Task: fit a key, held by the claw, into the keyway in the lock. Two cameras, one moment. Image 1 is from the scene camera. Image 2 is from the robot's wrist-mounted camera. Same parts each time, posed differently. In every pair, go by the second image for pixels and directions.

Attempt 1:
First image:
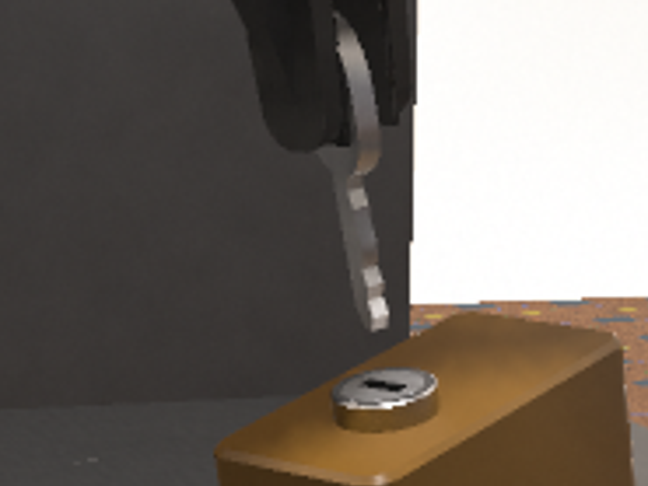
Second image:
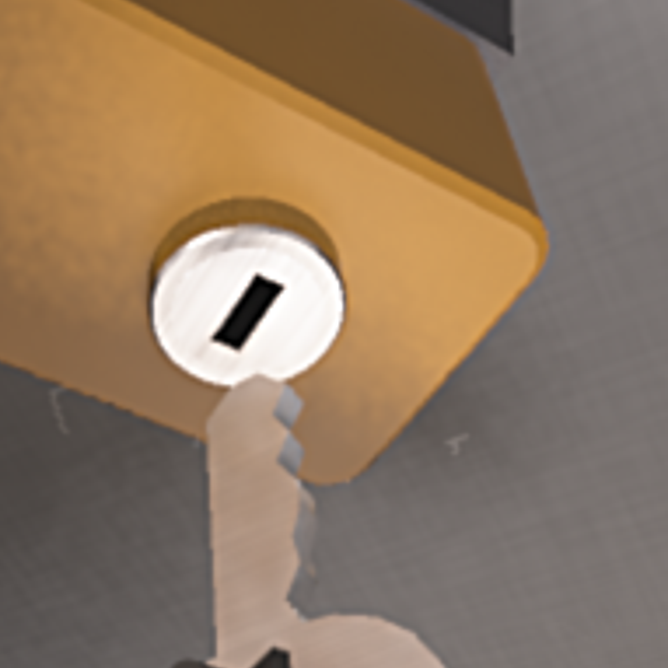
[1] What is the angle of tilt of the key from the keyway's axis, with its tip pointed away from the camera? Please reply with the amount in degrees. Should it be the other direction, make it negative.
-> -3
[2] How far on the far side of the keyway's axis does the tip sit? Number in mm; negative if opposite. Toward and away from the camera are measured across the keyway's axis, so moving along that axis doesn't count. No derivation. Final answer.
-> 0
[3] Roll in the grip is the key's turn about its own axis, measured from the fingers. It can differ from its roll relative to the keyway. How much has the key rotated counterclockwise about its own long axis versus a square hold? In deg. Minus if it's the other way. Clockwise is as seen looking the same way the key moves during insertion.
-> -28
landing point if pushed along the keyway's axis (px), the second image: (247, 313)
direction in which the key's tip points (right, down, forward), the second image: [-0.03, -0.76, 0.65]

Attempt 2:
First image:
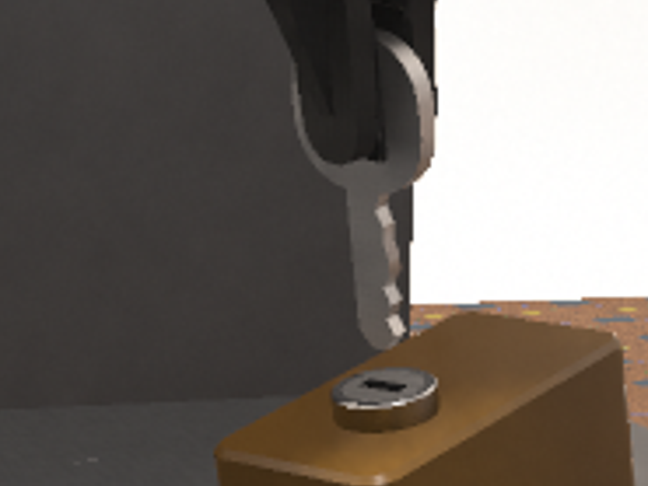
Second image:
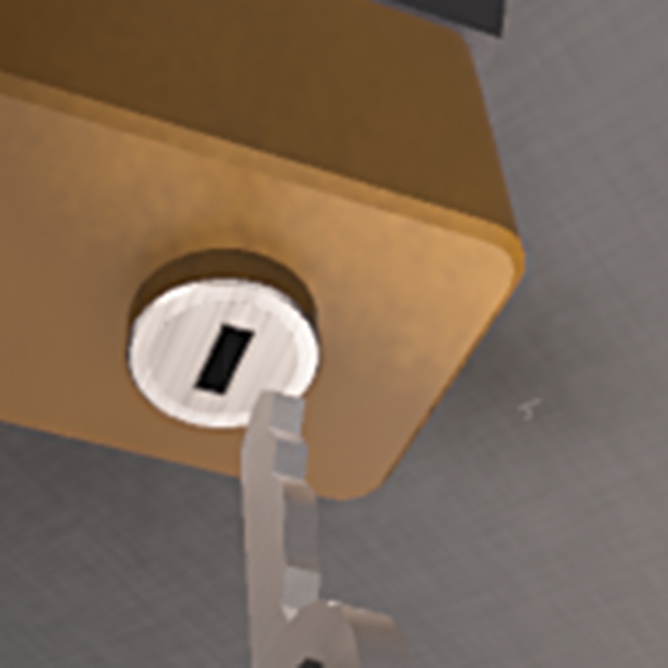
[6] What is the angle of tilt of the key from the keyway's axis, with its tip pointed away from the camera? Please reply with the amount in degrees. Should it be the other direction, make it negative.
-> 2
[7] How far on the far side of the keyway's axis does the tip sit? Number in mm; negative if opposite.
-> -3
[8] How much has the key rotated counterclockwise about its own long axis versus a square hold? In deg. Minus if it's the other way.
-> 9
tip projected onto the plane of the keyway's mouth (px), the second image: (267, 337)
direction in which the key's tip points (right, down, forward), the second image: [-0.02, -0.74, 0.67]

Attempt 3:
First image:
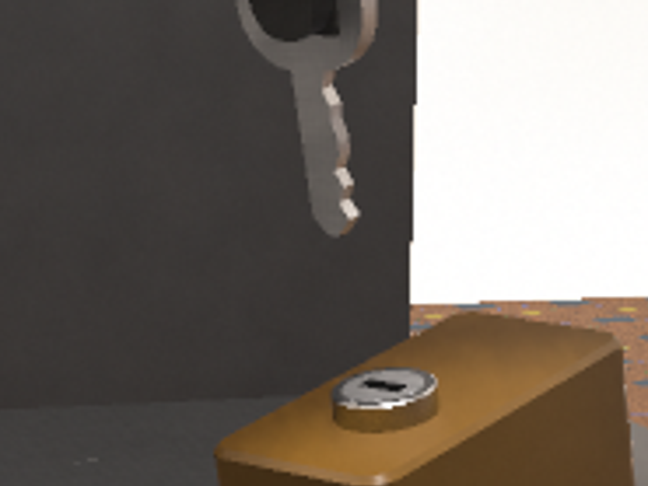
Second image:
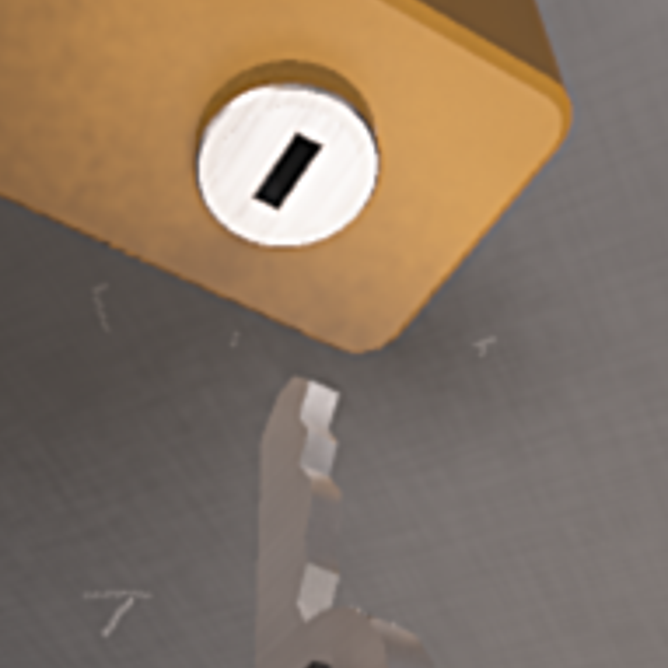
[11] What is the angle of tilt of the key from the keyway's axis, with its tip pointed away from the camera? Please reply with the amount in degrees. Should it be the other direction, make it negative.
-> -1
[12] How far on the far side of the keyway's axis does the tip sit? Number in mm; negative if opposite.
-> 4
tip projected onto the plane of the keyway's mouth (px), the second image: (288, 207)
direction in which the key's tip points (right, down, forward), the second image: [0.05, -0.77, 0.64]

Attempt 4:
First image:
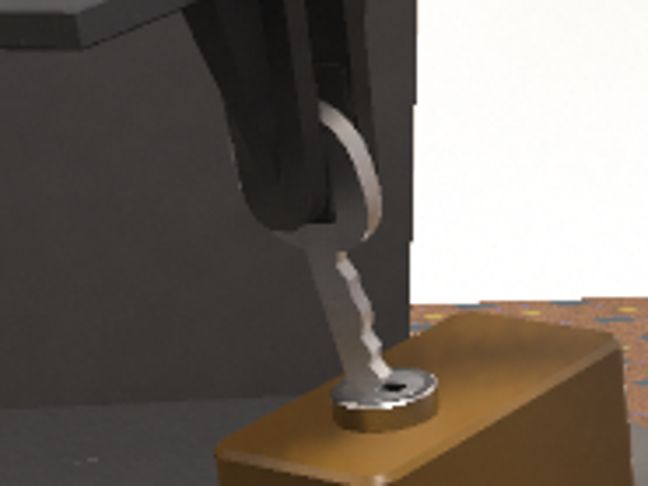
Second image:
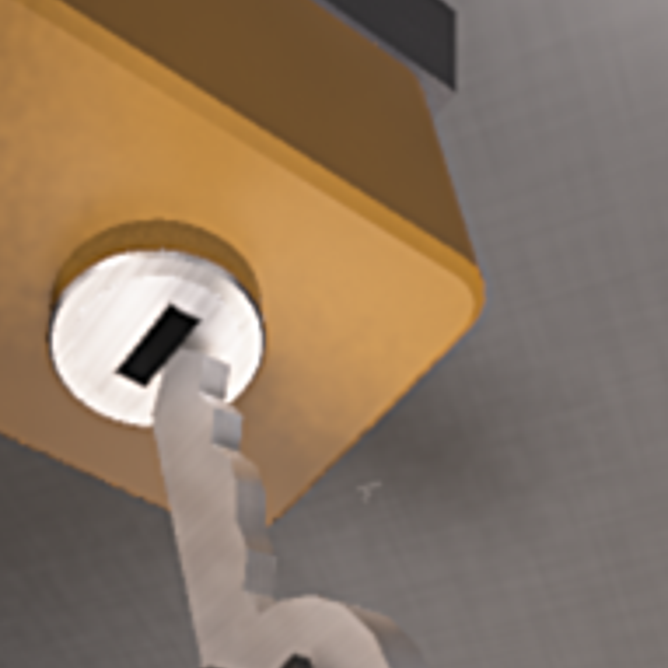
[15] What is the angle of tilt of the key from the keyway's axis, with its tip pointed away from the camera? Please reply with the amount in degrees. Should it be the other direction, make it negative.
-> -8
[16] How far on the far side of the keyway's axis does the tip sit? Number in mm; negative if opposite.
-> 1
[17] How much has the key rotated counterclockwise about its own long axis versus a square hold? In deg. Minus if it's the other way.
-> -6
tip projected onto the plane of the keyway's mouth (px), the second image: (185, 358)
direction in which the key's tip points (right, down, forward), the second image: [-0.18, -0.80, 0.57]

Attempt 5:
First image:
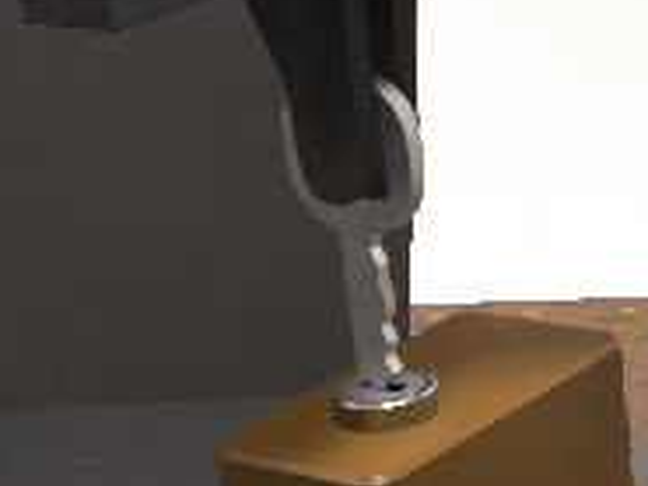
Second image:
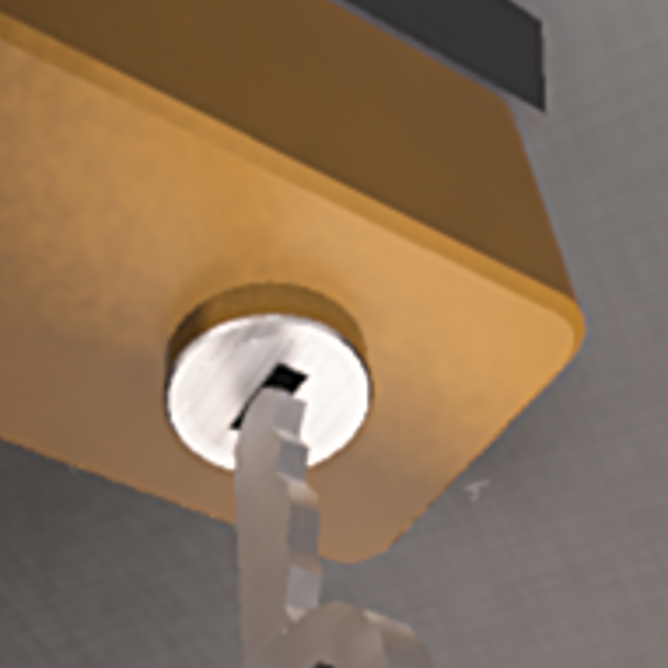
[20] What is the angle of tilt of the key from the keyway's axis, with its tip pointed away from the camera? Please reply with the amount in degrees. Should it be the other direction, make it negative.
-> 0
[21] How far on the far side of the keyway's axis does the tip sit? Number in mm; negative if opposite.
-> 0
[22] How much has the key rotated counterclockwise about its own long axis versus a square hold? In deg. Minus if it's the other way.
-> 0
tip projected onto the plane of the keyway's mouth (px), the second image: (268, 401)
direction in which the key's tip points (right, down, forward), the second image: [-0.02, -0.74, 0.67]
